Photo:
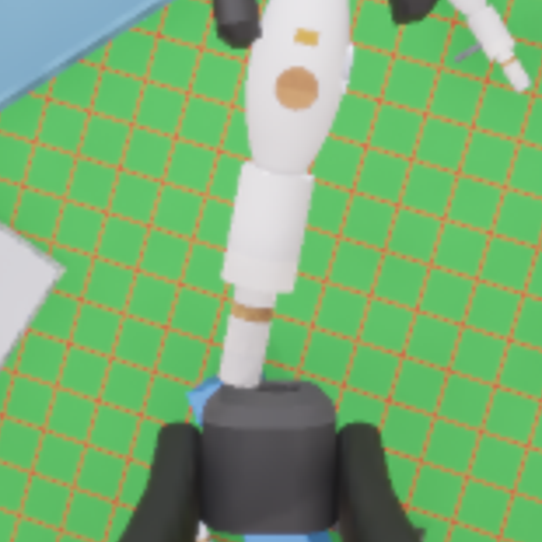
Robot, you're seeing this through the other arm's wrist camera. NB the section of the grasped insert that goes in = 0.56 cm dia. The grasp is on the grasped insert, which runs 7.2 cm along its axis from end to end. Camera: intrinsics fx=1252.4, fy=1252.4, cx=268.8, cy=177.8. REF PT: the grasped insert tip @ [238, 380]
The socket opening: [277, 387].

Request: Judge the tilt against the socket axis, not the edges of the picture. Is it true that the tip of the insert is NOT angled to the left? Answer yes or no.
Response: no

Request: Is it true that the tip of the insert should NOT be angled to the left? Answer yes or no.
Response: yes
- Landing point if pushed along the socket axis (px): [238, 391]
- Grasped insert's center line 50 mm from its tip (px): [308, 14]

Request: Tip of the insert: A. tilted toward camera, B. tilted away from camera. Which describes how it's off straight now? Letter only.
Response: B

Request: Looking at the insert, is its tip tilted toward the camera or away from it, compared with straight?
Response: away
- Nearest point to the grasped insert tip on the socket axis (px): [277, 377]
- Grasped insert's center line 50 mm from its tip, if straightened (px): [238, 9]
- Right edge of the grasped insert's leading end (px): [259, 384]
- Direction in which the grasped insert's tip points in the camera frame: [-0.18, 0.97, 0.13]
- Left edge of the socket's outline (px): [256, 387]

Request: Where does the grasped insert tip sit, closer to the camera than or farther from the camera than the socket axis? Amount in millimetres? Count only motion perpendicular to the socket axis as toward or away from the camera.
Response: Can't tell exactly from this view: somewhere between 5 mm closer and 5 mm farther. I'd look again from closer, or from another side.
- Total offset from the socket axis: 6 mm
